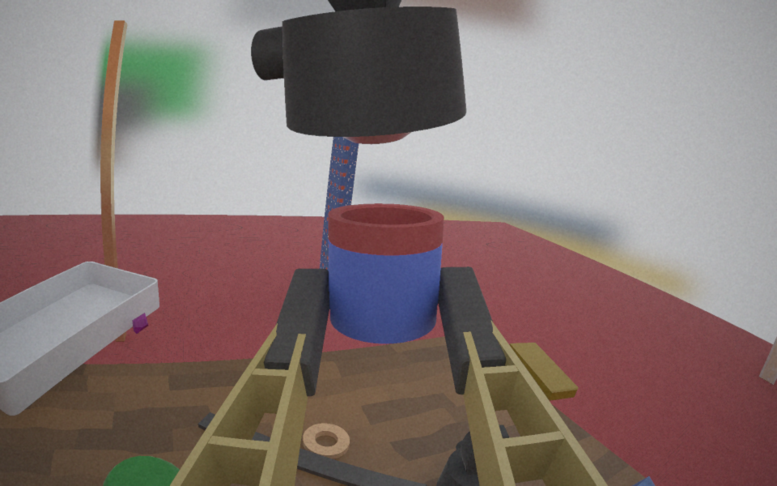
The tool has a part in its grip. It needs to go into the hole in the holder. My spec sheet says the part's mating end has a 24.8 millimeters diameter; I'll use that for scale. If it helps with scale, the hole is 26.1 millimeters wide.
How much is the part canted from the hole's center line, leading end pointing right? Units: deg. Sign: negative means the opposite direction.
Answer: 5
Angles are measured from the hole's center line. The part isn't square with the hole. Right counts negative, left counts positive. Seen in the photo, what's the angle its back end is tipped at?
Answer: 5°
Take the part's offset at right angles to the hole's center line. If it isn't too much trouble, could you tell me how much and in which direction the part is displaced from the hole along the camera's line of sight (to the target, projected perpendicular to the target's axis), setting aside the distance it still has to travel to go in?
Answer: 9.3 mm toward the camera
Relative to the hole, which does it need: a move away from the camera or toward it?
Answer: away
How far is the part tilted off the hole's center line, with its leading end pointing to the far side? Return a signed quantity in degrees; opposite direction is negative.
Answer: 15
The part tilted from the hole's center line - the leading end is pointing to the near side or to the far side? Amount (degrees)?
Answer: 15° to the far side
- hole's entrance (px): (386, 213)
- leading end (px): (377, 136)
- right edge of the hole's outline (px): (431, 215)
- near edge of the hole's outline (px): (386, 224)
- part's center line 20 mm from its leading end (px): (372, 58)
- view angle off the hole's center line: 78°
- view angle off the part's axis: 75°
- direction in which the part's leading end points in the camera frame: [0.06, 0.86, 0.51]
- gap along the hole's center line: 22.1 mm
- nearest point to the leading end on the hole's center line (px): (388, 136)
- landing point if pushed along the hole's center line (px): (375, 220)
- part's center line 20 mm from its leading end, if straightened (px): (380, 59)
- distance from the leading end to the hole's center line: 9.7 mm
